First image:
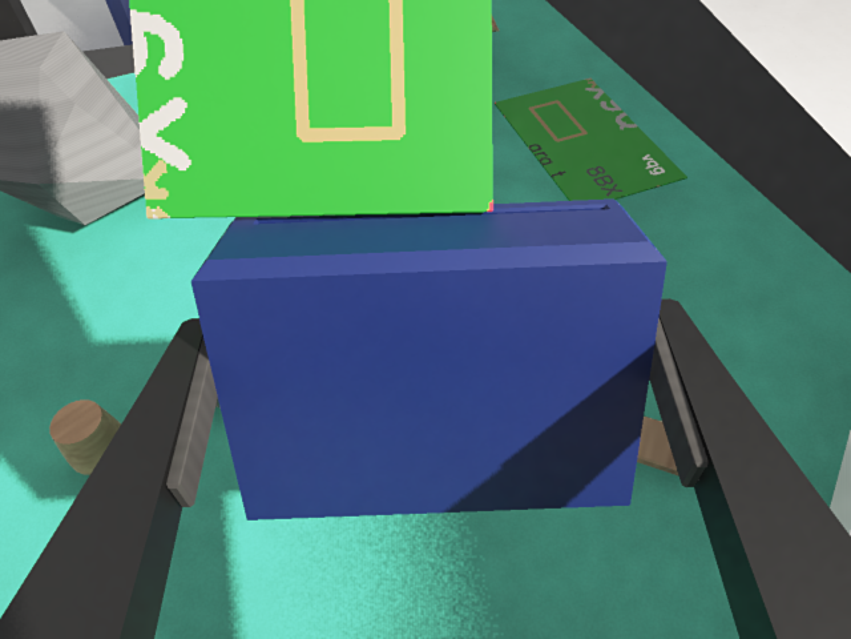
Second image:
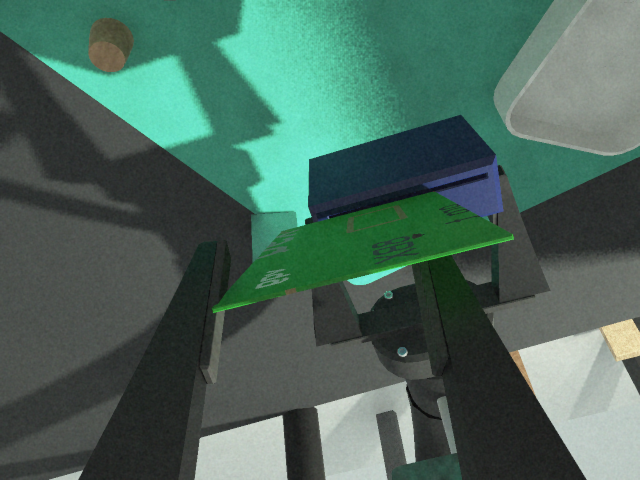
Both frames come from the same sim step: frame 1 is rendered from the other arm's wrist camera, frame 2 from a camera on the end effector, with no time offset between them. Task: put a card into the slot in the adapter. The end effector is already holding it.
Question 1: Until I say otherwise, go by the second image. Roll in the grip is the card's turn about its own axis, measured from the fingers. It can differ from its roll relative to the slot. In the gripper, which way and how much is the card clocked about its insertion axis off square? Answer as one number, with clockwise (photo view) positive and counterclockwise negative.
-13.4°
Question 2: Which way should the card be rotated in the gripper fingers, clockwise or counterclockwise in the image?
Clockwise
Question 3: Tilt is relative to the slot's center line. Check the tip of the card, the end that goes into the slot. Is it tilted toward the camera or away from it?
Away from it
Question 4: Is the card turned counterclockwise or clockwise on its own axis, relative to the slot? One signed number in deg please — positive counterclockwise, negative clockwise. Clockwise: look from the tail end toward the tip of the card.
-1.1
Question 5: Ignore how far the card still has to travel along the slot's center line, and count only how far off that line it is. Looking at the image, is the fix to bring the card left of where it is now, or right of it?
The fix is to bring it right.
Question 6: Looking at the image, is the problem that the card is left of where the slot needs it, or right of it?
It's left of it.
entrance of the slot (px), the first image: [431, 214]
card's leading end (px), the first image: [319, 215]
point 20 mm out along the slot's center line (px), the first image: [426, 80]
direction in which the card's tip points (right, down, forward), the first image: [0.02, 0.99, 0.14]
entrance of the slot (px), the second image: [406, 197]
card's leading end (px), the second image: [357, 212]
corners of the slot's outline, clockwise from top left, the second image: [330, 216], [484, 174], [484, 178], [332, 220]
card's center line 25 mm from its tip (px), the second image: [357, 223]
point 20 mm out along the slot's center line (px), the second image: [416, 226]
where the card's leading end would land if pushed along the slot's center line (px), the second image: [356, 211]
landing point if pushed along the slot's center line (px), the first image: [319, 219]
